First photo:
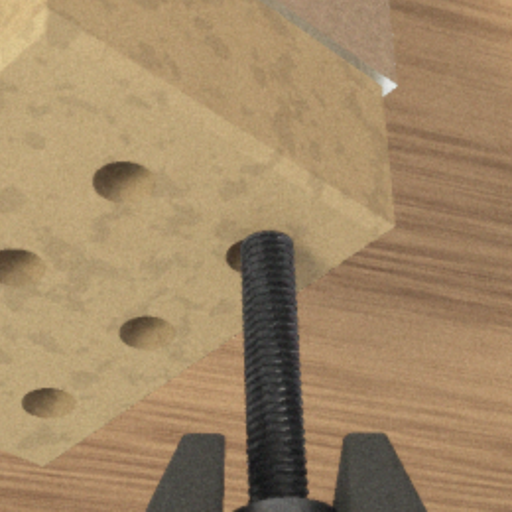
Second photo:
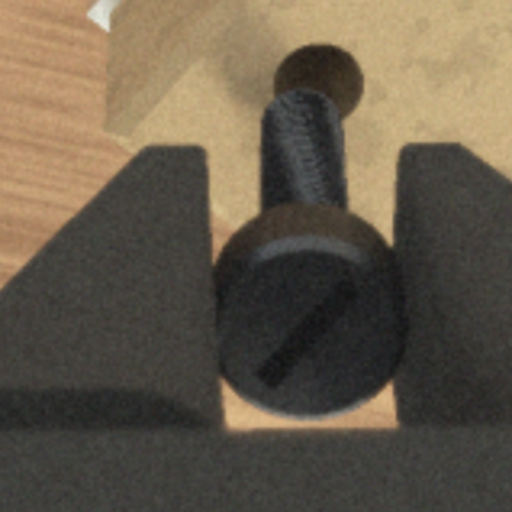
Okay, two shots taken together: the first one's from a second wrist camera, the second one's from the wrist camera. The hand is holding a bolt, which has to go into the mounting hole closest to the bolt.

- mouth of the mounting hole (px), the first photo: (254, 256)
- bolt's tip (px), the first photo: (266, 243)
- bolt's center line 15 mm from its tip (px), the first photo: (273, 396)
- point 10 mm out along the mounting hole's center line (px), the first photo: (253, 347)
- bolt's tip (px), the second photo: (301, 126)
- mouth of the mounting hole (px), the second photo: (318, 85)
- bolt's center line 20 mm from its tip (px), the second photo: (305, 250)
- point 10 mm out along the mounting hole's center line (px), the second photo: (329, 160)
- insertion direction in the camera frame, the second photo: [-0.03, -0.49, 0.87]
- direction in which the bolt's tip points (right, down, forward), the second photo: [0.01, -0.38, 0.92]
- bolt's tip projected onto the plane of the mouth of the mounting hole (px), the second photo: (301, 123)
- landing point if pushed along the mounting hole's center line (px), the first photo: (266, 240)
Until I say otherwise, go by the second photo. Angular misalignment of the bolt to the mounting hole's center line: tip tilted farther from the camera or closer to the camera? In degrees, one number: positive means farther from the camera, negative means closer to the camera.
7
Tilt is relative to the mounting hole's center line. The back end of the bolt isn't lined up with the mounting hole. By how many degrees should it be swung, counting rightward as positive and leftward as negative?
+2°
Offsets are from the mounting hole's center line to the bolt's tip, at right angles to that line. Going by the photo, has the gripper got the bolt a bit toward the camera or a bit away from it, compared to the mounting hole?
A bit away from the camera, 2.3 mm.
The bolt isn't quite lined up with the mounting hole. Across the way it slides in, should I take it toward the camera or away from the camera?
toward
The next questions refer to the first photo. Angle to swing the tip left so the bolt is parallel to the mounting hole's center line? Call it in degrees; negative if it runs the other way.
-2
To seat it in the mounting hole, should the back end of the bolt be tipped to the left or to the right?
left
